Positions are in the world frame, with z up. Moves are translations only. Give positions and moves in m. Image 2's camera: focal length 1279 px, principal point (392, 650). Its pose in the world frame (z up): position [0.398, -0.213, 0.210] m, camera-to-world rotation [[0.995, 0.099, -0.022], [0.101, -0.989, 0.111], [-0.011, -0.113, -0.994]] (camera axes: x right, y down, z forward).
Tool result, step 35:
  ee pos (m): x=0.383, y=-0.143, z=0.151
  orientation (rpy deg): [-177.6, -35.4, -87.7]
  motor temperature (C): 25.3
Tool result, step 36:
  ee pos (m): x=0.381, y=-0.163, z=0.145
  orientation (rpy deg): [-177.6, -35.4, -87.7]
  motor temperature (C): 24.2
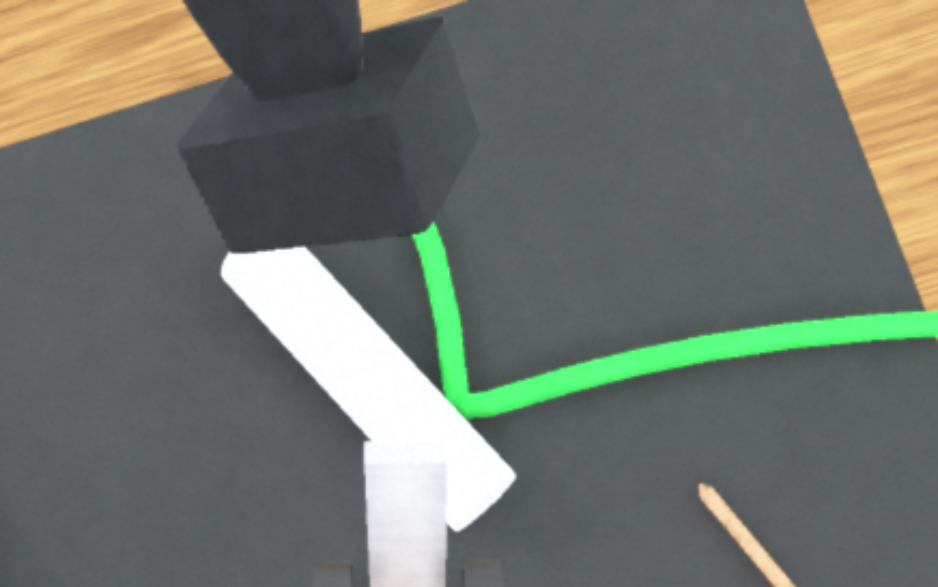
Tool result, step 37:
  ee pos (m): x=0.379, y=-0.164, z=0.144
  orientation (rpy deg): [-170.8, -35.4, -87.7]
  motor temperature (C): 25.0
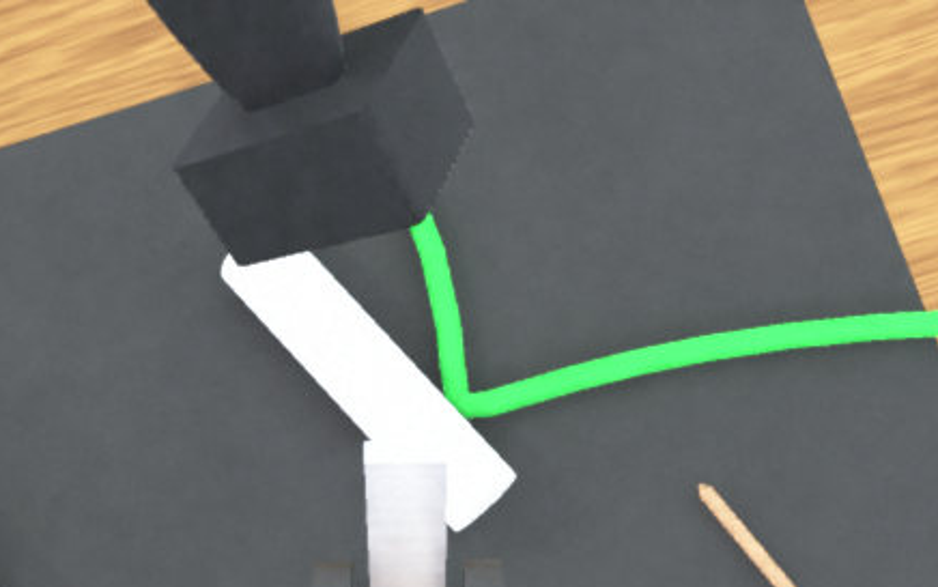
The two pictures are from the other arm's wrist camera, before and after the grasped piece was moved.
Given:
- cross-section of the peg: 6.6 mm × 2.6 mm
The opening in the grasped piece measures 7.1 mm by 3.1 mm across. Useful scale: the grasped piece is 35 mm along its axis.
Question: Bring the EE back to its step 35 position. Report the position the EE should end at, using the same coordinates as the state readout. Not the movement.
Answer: x=0.383, y=-0.143, z=0.151
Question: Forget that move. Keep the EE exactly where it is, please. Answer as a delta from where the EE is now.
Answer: x=0.000, y=0.000, z=0.000
